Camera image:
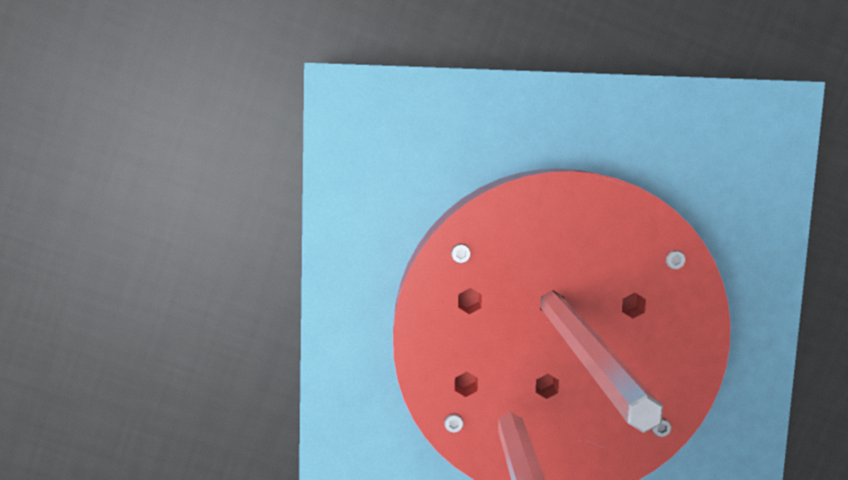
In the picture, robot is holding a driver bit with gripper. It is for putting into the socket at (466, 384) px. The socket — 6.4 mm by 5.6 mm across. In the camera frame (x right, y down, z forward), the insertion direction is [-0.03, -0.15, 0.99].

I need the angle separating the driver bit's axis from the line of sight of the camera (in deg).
20°
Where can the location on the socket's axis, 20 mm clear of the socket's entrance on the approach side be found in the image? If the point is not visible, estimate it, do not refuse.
(474, 415)
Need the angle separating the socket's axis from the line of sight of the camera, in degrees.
19°
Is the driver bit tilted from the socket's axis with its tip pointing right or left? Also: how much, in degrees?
Right, 1°
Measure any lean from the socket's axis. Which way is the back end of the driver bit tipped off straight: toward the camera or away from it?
The back end is tipped toward the camera.
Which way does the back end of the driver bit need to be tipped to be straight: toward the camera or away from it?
The back end needs to be tipped away from the camera.
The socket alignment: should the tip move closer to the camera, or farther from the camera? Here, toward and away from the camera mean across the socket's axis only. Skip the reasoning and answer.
Closer
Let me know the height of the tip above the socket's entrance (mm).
22.7 mm
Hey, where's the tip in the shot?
(510, 424)
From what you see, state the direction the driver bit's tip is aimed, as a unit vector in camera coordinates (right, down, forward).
[0.00, -0.11, 0.99]
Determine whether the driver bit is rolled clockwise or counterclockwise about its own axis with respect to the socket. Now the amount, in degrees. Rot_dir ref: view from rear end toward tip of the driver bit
Counterclockwise, 2°
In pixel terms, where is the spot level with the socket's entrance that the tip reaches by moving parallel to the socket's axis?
(496, 388)
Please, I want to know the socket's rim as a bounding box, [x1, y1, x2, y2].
[454, 372, 478, 396]
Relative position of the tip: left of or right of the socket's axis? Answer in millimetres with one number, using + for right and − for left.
6.7
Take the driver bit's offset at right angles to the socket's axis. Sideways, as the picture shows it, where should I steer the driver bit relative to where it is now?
Further left
